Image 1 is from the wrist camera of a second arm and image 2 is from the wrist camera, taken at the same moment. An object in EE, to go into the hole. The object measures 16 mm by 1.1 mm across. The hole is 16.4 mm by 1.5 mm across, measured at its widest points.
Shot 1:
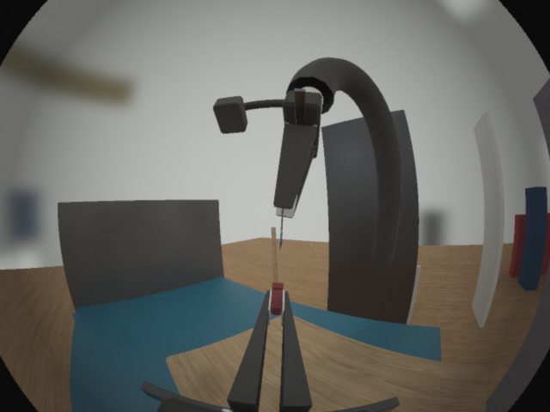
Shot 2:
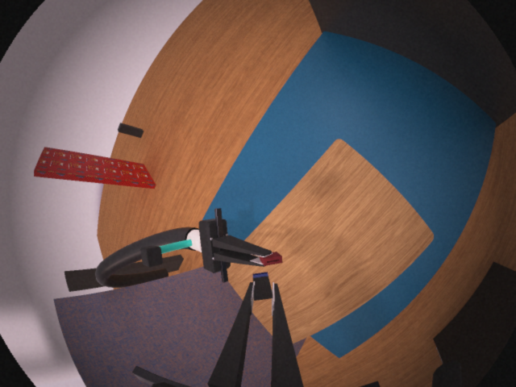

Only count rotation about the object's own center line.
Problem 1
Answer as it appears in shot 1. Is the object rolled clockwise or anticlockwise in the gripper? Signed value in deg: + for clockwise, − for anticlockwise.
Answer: 9.5

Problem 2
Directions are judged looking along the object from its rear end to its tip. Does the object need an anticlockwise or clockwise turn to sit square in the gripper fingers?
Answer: clockwise

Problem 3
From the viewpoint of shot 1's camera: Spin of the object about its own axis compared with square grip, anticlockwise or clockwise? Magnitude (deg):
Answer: 9.5° clockwise
